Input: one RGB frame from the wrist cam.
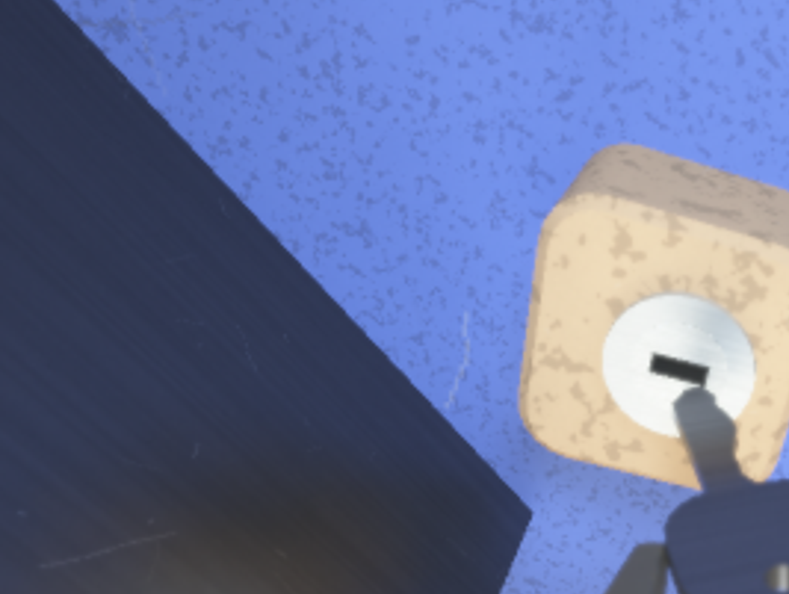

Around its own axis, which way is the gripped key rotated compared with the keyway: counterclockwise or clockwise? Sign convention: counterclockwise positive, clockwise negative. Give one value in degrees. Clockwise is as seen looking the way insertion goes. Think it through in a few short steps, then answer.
Across its tip, its midline runs from [686, 396] to [702, 394]
Matched to the keyway, that would run from [686, 394] to [701, 396]
So it's rolled about 16° counterclockwise
So: 16
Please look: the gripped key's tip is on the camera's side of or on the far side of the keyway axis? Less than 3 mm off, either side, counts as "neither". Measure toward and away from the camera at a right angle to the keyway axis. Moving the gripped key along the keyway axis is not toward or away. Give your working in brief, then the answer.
Tip at [694, 395], keyway at [679, 369]
Gap along the axis ≈ 1.9 mm
Pushed straight in, it lands at [695, 389]
Its miss has a component of 15.0 px away from the camera
Scale that way ≈ 6.45 px/mm
Offset = 15.0 / 6.45 = 2.3 mm
So: neither
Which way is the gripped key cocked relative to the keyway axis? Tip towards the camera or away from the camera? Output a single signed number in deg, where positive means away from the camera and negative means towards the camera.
-1
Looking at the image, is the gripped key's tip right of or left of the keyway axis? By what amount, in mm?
Right, 2.8 mm
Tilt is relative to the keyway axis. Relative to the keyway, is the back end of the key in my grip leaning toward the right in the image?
Yes
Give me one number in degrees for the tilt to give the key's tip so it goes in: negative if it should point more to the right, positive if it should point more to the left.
-19°
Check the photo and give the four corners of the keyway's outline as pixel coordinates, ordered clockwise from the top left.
[652, 351], [710, 367], [704, 387], [648, 372]
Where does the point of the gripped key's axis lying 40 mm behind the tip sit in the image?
[777, 581]
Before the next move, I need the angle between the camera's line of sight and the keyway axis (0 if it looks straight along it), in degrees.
26°
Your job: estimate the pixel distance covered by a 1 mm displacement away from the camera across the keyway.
6.5
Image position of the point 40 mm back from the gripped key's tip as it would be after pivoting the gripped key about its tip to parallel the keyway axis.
[658, 563]
